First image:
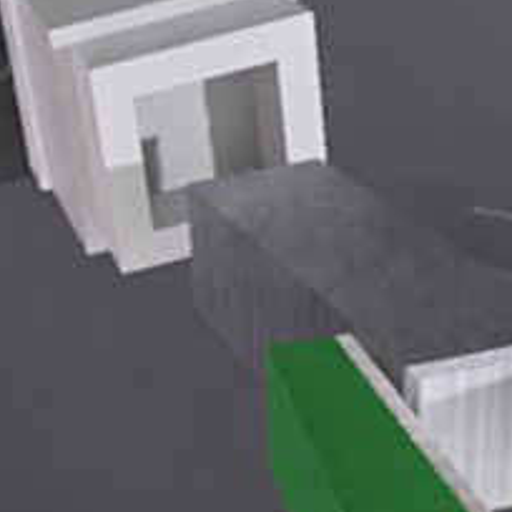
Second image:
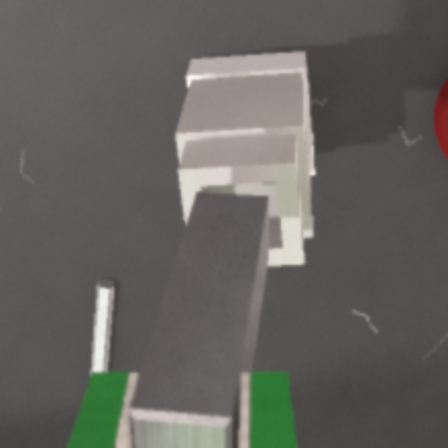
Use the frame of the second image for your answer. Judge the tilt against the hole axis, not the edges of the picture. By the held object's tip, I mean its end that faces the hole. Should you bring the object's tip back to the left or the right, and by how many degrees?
The left, 3.8°
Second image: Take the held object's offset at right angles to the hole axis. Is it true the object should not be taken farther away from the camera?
No
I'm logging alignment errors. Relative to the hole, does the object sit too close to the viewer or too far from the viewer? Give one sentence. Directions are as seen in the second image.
It sits too close to the viewer.
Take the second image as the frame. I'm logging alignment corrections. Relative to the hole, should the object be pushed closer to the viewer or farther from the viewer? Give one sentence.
It should be pushed farther from the viewer.
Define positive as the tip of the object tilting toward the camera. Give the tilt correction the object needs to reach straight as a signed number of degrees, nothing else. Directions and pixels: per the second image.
-2.7
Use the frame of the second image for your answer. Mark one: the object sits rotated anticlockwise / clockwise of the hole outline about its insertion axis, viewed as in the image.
clockwise
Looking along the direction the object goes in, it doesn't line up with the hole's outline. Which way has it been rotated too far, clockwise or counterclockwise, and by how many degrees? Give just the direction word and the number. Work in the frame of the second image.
clockwise 5.1
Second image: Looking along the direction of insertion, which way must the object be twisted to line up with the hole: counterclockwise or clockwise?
counterclockwise
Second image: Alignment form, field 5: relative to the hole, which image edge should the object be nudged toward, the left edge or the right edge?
Right edge
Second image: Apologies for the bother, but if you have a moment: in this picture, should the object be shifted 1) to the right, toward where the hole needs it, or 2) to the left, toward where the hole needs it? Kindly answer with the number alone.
1
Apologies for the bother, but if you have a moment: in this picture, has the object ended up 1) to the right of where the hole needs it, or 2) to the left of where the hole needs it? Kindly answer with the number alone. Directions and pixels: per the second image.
2
